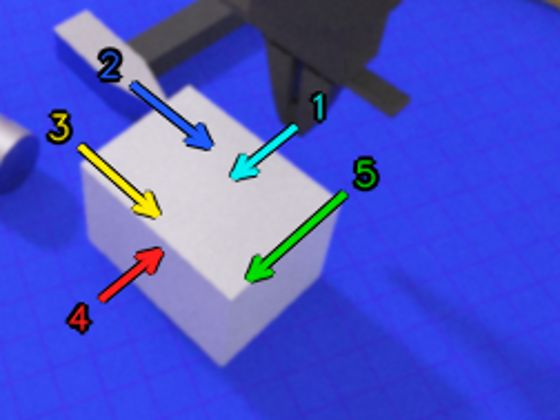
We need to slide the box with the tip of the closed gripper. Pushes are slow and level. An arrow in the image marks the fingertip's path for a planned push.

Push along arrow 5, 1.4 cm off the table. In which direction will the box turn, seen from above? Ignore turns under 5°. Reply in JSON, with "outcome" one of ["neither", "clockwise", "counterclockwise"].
{"outcome": "clockwise"}
